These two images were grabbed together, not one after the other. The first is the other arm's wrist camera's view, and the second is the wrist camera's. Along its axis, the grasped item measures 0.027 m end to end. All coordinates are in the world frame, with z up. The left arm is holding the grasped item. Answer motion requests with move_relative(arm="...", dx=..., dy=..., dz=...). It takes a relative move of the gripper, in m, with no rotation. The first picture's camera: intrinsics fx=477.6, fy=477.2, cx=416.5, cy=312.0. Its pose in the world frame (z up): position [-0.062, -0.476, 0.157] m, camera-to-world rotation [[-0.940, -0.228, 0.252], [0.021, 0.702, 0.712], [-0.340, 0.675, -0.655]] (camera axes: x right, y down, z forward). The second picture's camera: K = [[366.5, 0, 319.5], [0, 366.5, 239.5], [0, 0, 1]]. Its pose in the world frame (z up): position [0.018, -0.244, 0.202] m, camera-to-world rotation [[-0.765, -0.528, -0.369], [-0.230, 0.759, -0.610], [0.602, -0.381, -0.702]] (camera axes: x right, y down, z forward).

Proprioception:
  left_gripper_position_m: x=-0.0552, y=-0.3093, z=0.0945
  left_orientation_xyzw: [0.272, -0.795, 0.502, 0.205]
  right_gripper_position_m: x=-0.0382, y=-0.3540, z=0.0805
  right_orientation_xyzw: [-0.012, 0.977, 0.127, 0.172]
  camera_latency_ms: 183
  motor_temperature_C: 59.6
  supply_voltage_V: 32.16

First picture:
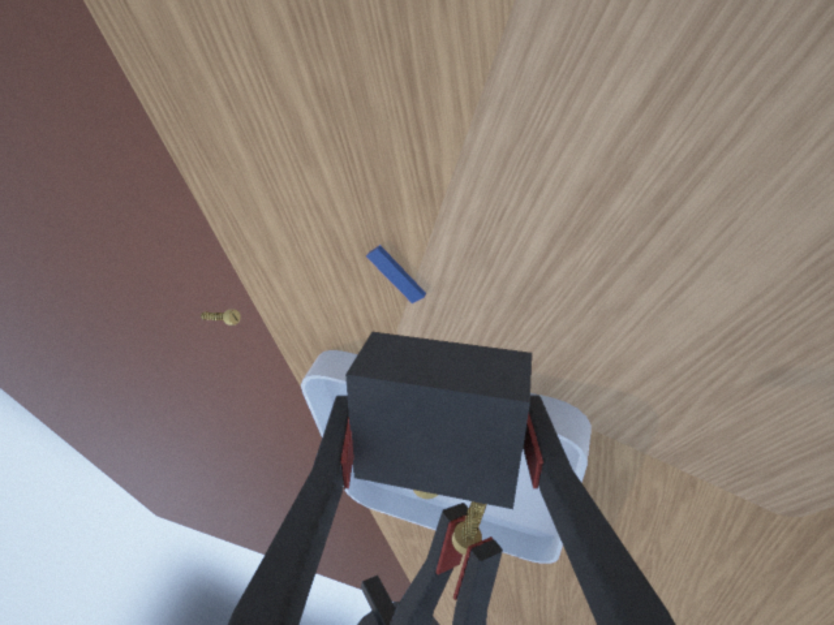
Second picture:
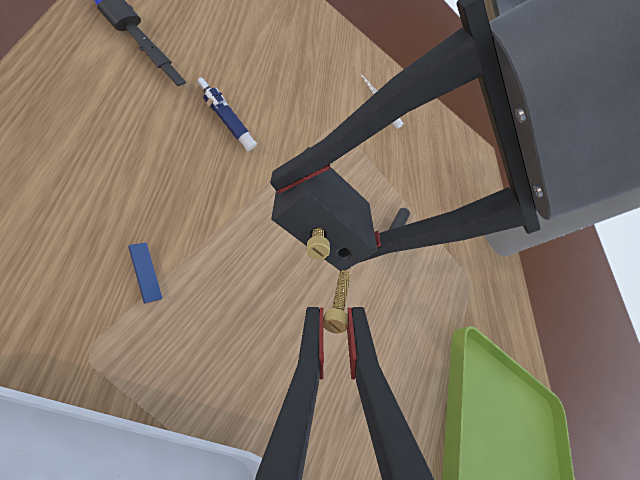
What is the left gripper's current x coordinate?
-0.0552 m

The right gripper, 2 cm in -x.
move_relative(arm="right", dx=-0.0200, dy=0.0000, dz=0.0000)
